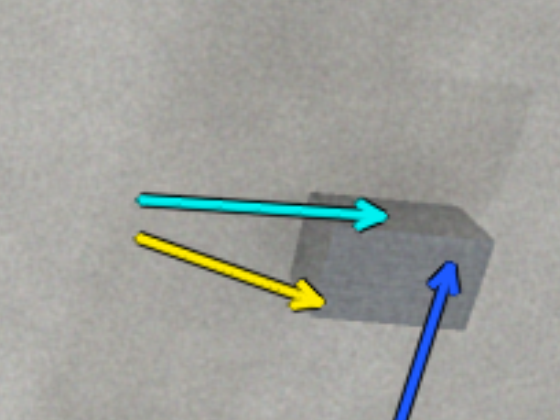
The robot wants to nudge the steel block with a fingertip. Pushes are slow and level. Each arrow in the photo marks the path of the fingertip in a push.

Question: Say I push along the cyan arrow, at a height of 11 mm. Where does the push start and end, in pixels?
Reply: From (141, 199) to (381, 216)

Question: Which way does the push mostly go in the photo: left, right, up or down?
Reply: right

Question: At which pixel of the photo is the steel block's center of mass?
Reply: (386, 260)

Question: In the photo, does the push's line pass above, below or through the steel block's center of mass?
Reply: Above it

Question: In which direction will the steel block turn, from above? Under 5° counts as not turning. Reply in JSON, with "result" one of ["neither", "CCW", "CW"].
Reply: {"result": "CW"}
